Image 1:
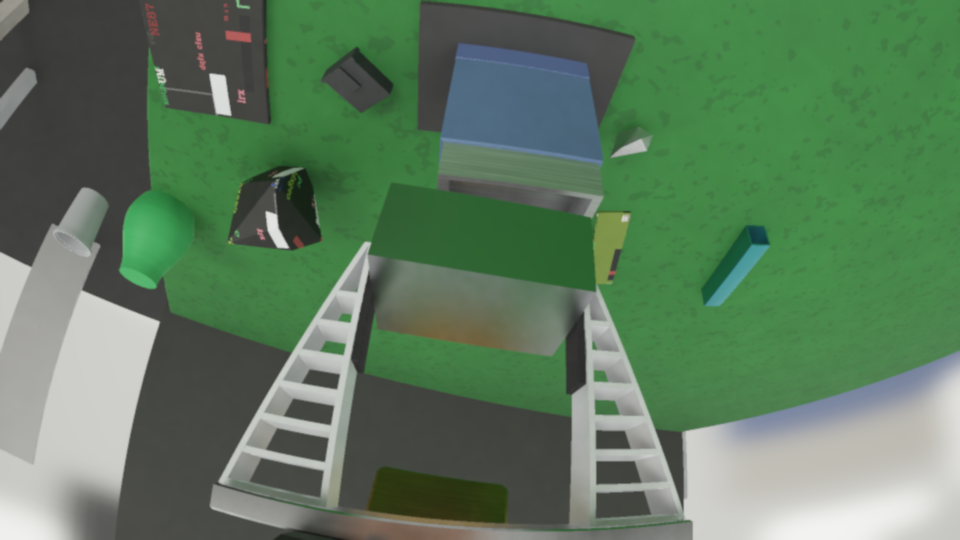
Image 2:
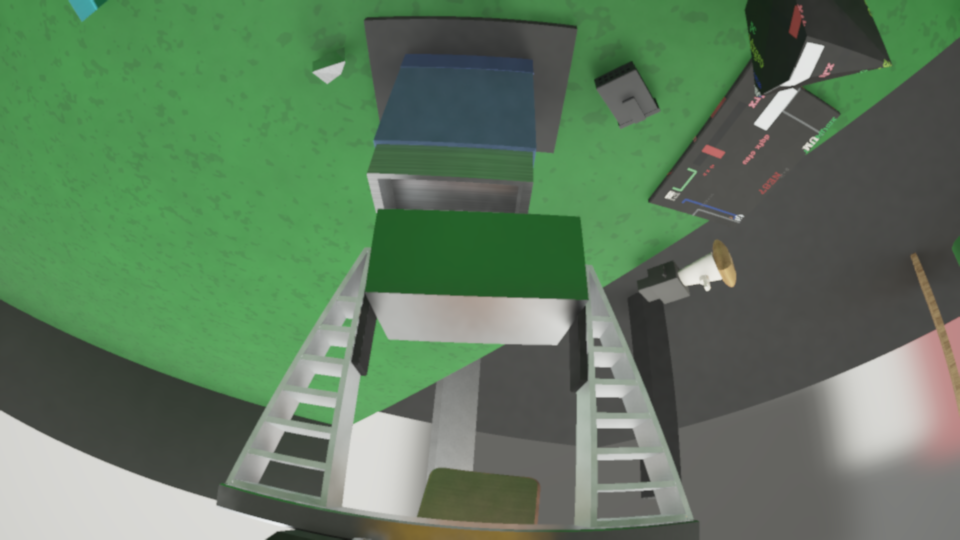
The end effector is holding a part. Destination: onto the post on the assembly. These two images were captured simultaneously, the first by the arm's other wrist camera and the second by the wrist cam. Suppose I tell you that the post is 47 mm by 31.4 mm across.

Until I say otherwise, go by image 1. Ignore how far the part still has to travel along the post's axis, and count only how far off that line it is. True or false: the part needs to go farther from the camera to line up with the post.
True
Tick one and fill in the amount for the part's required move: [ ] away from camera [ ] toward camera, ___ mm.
Away from camera, 2.2 mm
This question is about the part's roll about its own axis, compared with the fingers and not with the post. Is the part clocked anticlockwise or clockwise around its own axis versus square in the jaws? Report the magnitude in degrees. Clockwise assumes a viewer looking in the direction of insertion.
0 degrees
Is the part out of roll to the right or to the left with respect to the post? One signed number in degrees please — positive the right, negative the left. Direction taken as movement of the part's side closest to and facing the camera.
1
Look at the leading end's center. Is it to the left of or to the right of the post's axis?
Left
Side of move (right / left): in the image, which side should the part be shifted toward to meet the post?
Right
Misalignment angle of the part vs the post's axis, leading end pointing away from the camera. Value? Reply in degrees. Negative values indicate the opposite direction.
6
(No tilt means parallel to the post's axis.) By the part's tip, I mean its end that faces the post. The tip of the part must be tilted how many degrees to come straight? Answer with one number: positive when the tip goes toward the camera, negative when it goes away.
+6°
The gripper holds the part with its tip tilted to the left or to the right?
The tip is tilted to the right.
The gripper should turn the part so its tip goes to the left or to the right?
So the tip goes to the left.
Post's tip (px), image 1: [513, 217]
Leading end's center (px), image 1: [482, 242]
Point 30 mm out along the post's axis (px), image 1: [510, 307]
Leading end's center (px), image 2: [476, 246]
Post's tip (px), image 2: [450, 212]
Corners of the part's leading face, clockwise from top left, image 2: [377, 207], [580, 215], [553, 276], [395, 270]
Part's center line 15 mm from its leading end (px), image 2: [475, 293]
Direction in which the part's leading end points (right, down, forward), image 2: [0.02, -0.90, 0.44]
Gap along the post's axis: 11.0 mm
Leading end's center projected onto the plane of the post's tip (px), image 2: [479, 217]
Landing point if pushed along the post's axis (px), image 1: [484, 211]
